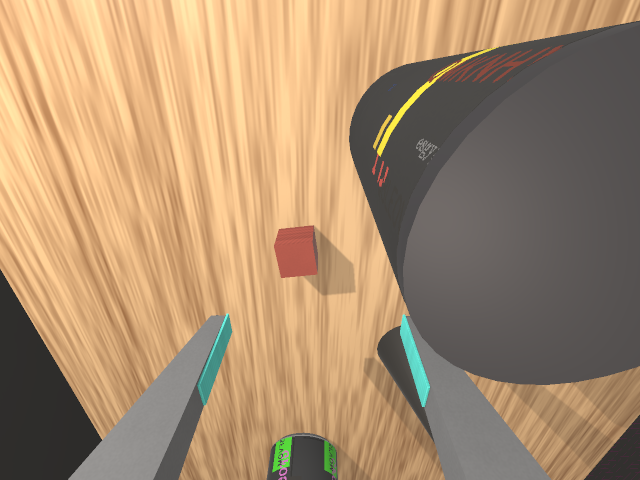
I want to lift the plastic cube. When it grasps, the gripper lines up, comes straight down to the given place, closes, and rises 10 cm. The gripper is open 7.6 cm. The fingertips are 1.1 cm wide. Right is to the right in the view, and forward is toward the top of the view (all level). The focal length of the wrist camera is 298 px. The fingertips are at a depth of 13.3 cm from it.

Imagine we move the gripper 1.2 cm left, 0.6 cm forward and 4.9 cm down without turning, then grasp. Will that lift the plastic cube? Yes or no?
Yes

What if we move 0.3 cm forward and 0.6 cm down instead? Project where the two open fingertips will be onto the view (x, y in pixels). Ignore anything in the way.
(233, 309) and (399, 309)

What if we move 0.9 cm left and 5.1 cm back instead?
(226, 394) and (370, 395)

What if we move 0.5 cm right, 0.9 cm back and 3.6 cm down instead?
(259, 289) and (393, 289)

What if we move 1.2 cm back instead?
(234, 341) and (397, 342)

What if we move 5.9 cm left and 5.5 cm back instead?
(136, 398) and (277, 399)

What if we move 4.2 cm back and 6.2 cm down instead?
(263, 304) and (372, 305)

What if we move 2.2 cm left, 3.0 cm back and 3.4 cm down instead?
(217, 319) and (345, 320)
